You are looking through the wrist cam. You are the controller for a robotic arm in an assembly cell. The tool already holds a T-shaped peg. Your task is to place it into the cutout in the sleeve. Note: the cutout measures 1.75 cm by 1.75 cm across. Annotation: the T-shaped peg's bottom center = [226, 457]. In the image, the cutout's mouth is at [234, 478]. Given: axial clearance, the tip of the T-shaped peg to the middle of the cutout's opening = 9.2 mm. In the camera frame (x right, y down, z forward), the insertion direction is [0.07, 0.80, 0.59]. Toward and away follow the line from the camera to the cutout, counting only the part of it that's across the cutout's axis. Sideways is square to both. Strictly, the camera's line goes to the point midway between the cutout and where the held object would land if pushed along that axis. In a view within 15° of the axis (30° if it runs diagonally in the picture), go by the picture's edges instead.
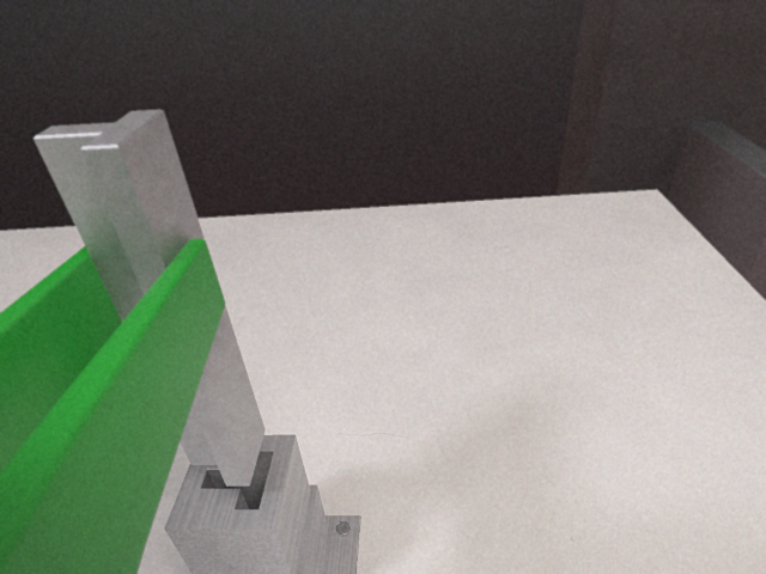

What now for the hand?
It's lined up and straight, so guide it straight in.
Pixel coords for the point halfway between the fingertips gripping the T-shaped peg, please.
[161, 271]
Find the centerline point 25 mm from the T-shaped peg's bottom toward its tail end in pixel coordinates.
[200, 392]
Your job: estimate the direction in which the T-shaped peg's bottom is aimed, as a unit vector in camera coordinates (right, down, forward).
[0.07, 0.80, 0.59]
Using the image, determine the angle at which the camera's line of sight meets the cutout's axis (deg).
38
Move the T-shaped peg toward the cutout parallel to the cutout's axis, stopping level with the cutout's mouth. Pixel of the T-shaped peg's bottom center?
[234, 478]
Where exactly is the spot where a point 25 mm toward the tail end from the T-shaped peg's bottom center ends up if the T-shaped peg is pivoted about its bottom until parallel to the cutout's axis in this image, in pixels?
[199, 392]
